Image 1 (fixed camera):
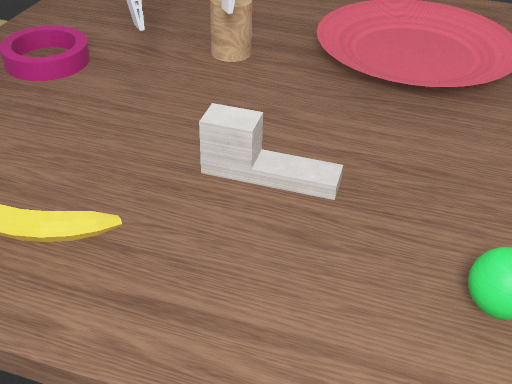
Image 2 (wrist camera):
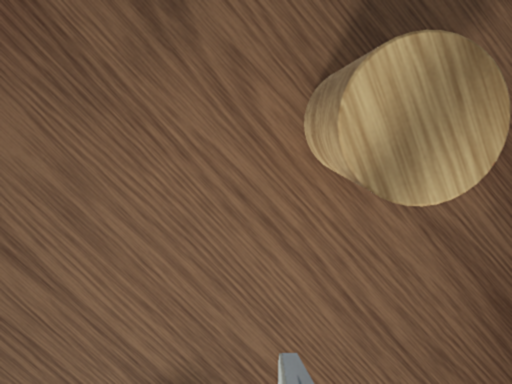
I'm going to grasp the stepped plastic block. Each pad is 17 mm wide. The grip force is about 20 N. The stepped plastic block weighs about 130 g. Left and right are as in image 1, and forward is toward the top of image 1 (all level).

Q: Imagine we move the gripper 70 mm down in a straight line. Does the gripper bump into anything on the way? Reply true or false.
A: false
